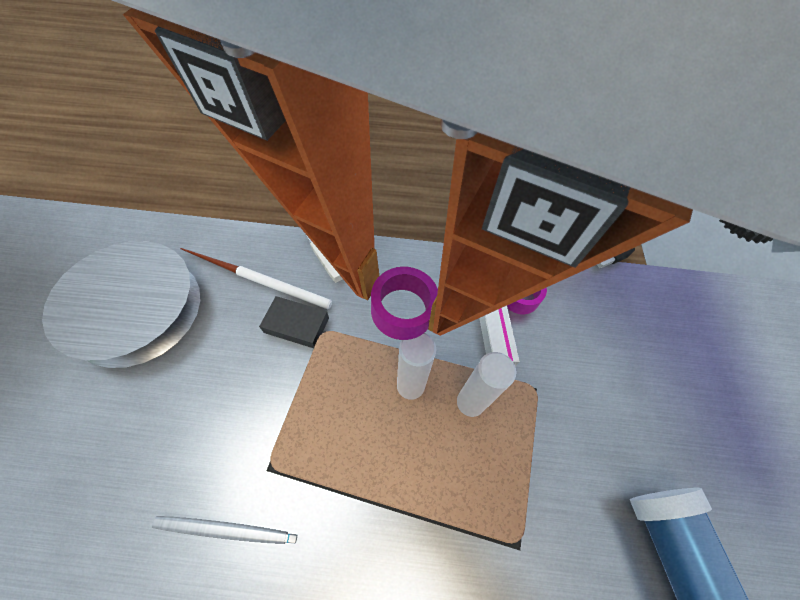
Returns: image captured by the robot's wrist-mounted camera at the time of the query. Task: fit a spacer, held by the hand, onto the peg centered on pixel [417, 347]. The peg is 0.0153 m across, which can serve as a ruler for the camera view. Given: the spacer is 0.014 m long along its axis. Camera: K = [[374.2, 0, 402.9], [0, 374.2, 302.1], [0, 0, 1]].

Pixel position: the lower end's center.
x=402, y=310

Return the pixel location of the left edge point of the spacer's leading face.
x=371, y=305

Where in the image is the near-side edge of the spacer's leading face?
x=398, y=339

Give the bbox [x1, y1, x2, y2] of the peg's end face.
[401, 332, 434, 363]

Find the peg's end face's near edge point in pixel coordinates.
x=416, y=363

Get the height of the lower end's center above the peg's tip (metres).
0.001

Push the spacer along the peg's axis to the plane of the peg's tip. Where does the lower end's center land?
x=402, y=311

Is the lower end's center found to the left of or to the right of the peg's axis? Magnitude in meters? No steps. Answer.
0.008 m left

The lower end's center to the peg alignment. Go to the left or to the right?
right

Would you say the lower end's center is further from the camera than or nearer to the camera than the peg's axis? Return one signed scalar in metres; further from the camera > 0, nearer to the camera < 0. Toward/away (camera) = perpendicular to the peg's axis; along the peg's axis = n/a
0.016

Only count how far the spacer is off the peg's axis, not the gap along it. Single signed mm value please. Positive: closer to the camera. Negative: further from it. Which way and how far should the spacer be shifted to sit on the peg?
16

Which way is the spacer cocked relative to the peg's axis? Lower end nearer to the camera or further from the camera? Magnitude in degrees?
1.3° further

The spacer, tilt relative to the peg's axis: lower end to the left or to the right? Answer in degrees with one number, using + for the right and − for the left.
-3.1
